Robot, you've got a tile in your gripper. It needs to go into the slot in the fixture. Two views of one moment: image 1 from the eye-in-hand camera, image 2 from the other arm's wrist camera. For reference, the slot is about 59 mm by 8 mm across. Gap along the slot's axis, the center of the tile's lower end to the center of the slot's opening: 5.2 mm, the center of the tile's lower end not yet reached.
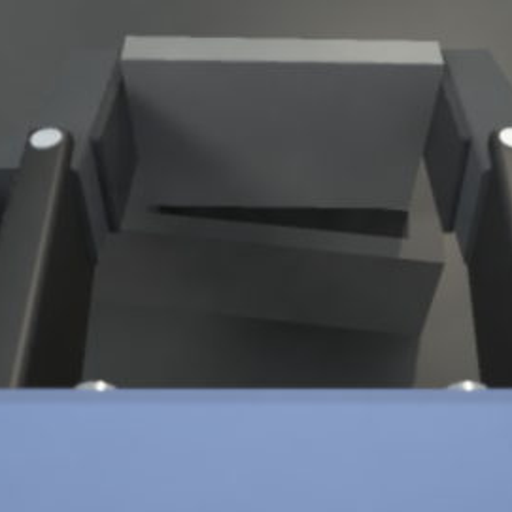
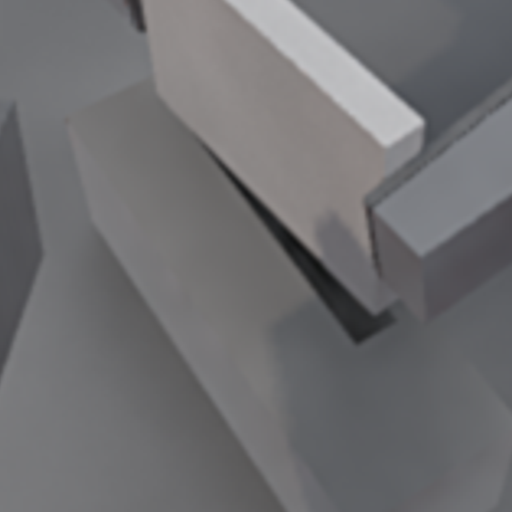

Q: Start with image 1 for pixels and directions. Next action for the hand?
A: Roll the tile 6° clockwise, as seen from its upper end. Then push it straight in.
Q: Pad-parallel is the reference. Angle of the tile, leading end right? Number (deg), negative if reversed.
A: -1
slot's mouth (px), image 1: (278, 211)
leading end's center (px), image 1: (278, 195)
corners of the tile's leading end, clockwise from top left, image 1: (150, 182), (405, 186), (408, 209), (146, 205)
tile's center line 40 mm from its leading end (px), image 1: (282, 56)
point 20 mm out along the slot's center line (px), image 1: (280, 152)
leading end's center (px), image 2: (275, 188)
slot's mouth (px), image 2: (277, 205)
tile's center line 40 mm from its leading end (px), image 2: (265, 15)
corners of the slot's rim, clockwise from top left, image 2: (170, 103), (209, 84), (397, 321), (356, 346)
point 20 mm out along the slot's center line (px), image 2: (273, 130)
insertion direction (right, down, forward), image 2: [-0.03, 0.58, 0.82]
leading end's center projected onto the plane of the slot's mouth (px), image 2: (276, 207)
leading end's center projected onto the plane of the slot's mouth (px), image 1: (277, 210)
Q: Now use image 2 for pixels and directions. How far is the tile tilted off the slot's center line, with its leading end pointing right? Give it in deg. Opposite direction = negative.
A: 0
